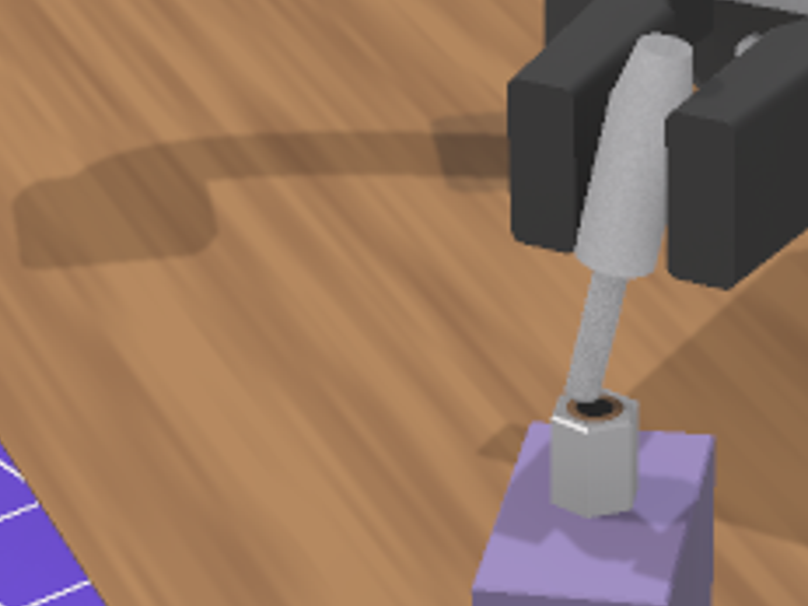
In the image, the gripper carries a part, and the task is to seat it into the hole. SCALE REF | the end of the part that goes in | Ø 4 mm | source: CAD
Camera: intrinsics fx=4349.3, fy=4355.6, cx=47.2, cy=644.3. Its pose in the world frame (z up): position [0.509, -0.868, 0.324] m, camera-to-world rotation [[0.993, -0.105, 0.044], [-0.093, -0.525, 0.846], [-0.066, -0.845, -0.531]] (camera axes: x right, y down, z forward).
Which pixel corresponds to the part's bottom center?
(581, 396)
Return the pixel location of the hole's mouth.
(595, 407)
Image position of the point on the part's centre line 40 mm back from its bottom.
(657, 80)
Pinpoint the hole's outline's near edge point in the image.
(595, 417)
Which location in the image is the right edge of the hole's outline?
(614, 407)
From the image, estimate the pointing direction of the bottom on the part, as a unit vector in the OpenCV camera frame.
[-0.14, 0.83, 0.54]
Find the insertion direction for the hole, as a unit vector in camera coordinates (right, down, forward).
[0.07, 0.84, 0.53]
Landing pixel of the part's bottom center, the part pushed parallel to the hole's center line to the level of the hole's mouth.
(581, 400)
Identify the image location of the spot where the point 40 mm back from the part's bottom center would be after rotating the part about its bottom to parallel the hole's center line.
(580, 74)
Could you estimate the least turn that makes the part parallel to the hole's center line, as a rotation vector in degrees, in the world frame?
[-2, -12, 0]
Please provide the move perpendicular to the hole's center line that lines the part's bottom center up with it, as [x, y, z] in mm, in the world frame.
[1.2, -2.1, 0.0]
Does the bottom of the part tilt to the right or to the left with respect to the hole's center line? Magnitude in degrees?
Left, 12.0°
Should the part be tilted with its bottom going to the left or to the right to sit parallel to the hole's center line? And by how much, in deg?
Right, 12.0°
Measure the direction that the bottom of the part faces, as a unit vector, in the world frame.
[-0.20, 0.03, -0.98]
